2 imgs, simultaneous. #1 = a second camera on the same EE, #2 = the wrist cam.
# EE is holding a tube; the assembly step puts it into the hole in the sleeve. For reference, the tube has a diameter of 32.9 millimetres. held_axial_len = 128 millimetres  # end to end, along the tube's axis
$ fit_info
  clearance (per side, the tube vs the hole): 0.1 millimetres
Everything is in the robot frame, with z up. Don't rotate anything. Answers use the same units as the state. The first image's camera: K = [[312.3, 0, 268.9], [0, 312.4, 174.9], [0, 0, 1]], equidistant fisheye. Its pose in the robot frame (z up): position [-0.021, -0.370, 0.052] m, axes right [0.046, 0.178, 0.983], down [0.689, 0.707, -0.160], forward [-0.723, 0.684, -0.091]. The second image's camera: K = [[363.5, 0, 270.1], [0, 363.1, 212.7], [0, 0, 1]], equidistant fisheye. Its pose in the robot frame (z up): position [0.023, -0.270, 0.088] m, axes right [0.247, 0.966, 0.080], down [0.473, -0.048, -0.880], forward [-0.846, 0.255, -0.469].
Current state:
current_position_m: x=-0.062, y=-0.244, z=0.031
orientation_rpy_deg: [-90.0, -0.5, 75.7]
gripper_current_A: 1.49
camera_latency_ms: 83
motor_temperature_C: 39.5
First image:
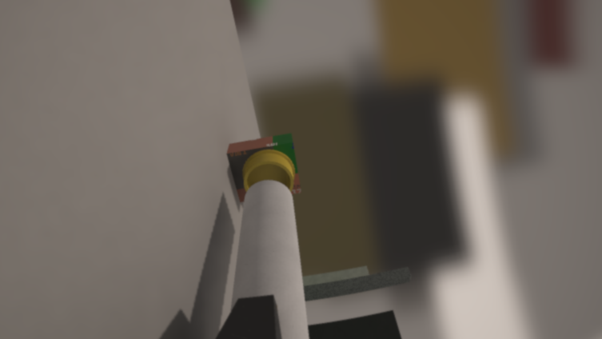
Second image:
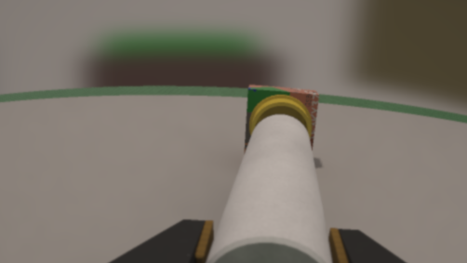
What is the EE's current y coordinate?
-0.244 m
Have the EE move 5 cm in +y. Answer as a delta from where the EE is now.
x=0.000, y=0.050, z=0.000
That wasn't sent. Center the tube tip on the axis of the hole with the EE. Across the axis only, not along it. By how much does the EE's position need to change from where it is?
x=0.000, y=0.001, z=0.000
